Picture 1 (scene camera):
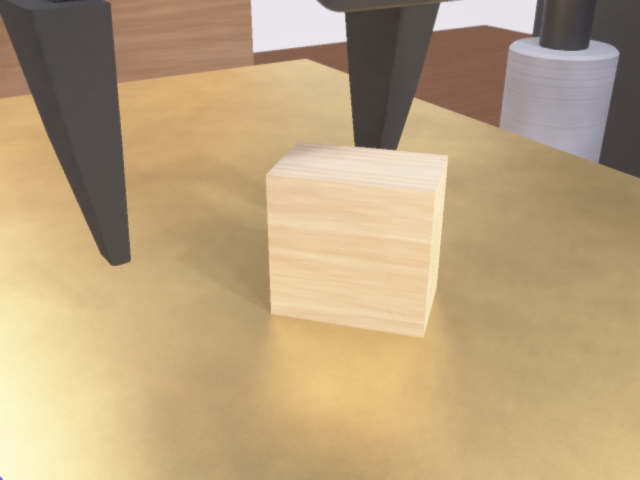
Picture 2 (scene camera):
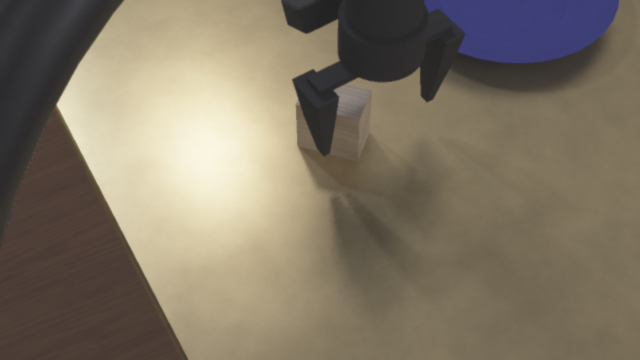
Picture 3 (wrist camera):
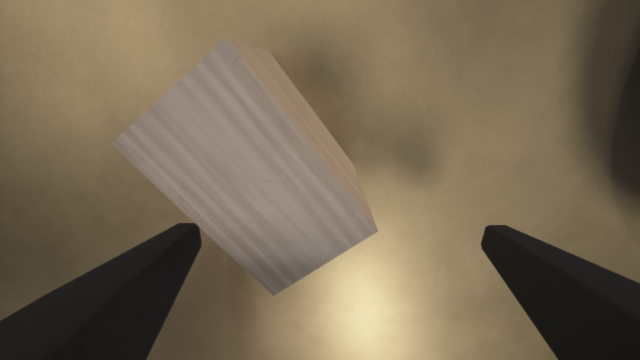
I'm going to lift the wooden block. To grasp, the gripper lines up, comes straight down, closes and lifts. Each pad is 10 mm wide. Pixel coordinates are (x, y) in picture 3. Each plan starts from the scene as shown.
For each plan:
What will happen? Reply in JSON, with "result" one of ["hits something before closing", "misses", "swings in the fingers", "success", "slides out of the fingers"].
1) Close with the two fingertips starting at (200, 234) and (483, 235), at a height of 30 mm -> {"result": "slides out of the fingers"}
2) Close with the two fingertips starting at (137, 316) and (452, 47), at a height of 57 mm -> {"result": "misses"}
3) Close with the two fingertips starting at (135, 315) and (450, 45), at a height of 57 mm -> {"result": "misses"}
